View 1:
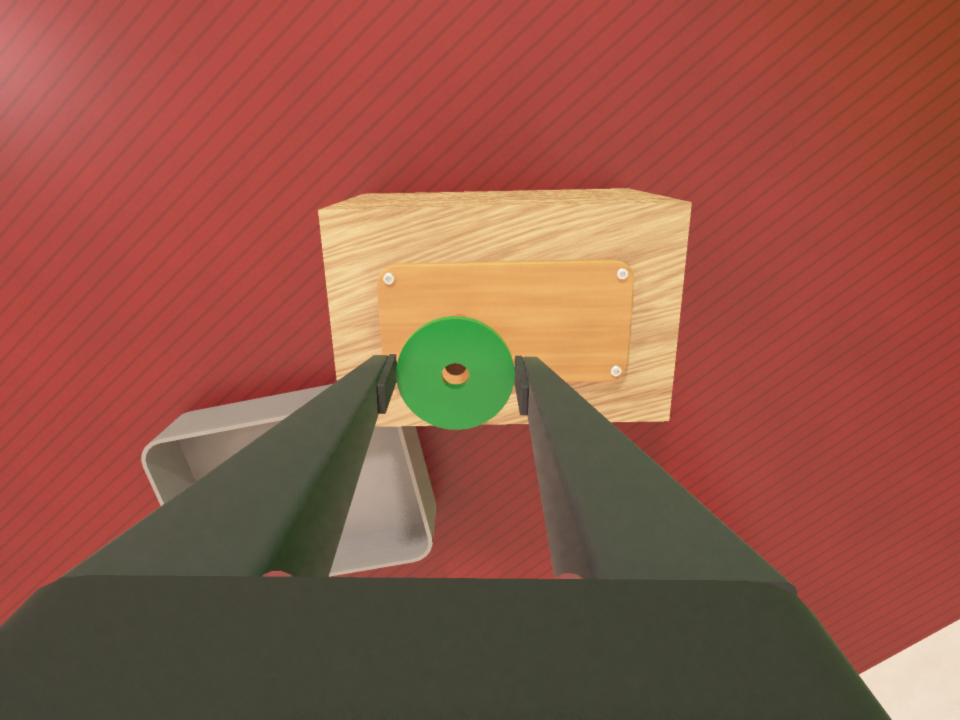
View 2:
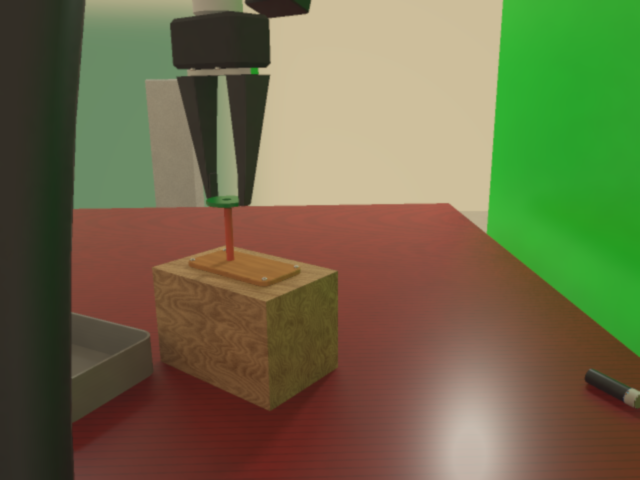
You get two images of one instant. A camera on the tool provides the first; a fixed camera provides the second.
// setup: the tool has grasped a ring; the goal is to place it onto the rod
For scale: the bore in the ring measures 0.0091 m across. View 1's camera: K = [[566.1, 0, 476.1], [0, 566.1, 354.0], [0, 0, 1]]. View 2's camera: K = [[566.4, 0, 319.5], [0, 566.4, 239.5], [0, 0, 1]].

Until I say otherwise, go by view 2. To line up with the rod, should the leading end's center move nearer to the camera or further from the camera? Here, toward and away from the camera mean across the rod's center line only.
Further

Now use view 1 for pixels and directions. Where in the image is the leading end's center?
(455, 371)

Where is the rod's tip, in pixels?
(455, 365)

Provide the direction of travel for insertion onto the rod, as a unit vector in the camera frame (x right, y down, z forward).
[0.00, -0.33, 0.94]

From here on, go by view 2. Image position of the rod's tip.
(227, 207)

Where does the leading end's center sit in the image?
(227, 203)

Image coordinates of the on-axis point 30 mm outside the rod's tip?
(226, 176)

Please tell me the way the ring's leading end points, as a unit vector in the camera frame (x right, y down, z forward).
[0.01, 0.96, 0.26]

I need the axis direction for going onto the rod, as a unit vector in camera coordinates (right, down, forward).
[0.01, 0.96, 0.26]

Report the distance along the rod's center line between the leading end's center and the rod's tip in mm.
4 mm

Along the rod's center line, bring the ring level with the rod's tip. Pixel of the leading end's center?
(227, 208)

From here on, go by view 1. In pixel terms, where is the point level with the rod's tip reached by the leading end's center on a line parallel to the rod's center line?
(456, 367)

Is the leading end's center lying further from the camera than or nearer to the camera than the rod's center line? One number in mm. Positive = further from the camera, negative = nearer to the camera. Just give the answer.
+1
